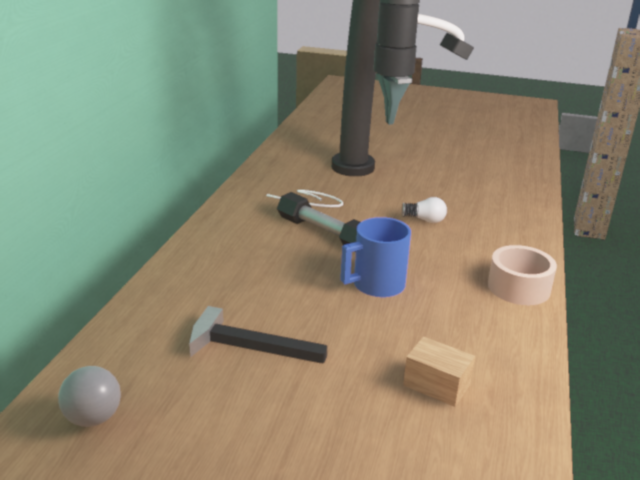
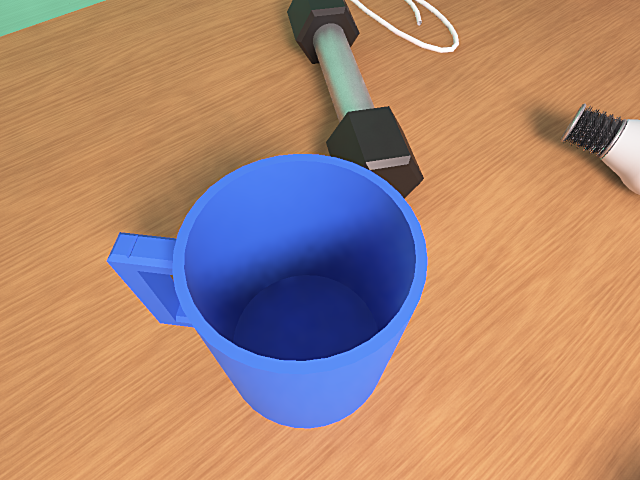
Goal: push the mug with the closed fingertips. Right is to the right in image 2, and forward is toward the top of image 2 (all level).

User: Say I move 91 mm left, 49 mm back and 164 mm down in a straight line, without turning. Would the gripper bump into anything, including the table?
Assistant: Yes.
